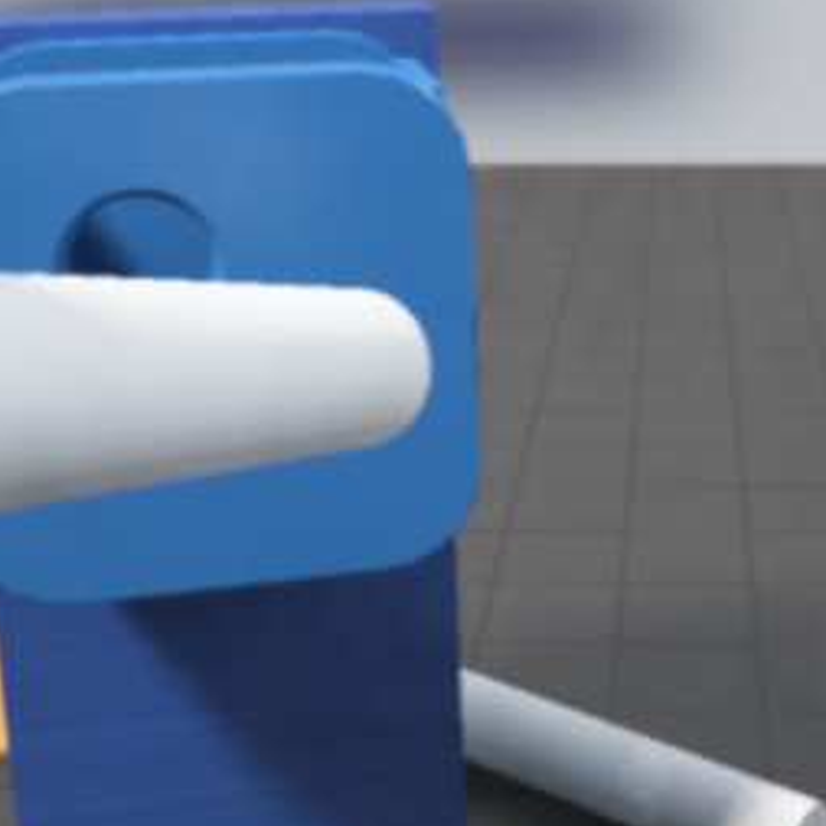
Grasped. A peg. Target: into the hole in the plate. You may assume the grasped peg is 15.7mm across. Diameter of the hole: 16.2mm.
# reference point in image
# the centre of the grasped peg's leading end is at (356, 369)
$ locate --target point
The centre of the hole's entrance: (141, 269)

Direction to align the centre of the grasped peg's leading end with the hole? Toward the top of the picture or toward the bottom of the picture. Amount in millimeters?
Up, 4.2 mm

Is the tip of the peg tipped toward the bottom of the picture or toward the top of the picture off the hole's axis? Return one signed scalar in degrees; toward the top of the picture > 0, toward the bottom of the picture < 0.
-16

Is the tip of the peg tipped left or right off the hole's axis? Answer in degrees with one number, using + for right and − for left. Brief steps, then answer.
Tip at (356, 369)
50 mm back along its center line: (81, 386)
If it were straight, that would be at (427, 570)
The difference has a component of 331.6 px left
At about 14.04 px/mm, that's 331.6 / 14.04 = 23.6 mm
Its back end leans asin(23.6 / 50) = 28° that way, so its tip points right
=> 28
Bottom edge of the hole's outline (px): (146, 338)
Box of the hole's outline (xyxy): [66, 199, 214, 338]
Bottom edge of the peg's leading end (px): (350, 446)
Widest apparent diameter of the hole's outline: 148 px
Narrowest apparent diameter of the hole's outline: 138 px

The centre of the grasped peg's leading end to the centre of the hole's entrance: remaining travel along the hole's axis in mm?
Hard to tell from nearly end-on: probably 22 to 43 mm. A look from the side would settle it.
